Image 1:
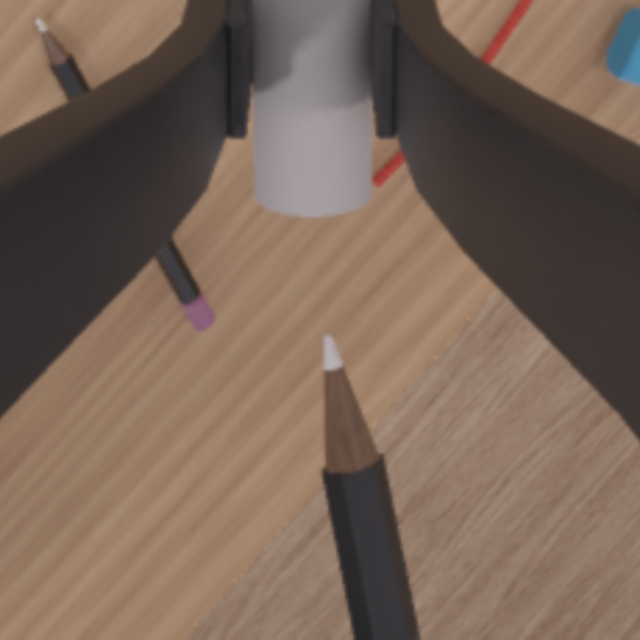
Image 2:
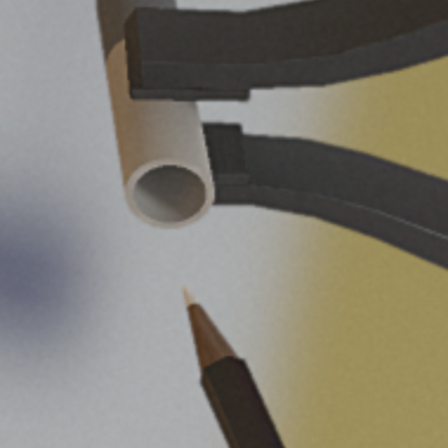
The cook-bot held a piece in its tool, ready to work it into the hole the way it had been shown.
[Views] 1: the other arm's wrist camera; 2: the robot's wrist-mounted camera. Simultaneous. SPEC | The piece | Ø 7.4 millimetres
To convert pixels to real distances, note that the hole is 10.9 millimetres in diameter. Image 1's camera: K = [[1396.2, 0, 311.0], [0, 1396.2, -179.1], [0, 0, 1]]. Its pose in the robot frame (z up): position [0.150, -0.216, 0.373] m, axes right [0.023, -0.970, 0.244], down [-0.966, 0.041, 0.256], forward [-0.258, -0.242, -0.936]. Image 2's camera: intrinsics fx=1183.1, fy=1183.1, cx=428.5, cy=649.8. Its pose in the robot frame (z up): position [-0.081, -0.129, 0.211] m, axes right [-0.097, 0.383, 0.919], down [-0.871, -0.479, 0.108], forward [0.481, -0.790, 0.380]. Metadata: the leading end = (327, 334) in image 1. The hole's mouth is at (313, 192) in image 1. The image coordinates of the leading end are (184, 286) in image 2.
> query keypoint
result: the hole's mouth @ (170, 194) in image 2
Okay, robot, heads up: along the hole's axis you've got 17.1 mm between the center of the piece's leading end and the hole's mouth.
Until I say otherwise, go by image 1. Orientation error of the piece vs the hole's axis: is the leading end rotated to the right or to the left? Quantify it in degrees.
11° left
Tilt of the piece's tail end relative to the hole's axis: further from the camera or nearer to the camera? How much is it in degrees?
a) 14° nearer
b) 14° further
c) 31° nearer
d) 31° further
a
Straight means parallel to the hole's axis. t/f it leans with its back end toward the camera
true
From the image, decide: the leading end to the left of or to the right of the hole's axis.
right
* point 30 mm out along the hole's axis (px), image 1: (315, 440)
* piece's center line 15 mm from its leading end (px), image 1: (353, 468)
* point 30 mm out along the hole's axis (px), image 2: (197, 347)
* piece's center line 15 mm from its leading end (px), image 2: (223, 374)
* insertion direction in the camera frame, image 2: [-0.22, -0.88, 0.43]
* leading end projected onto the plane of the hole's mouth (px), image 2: (169, 202)
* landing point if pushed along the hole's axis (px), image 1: (325, 192)
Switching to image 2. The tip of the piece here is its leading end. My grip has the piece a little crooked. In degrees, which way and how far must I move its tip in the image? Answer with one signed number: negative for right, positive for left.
-13°
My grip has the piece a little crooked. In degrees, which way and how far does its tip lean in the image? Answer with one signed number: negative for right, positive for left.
13°
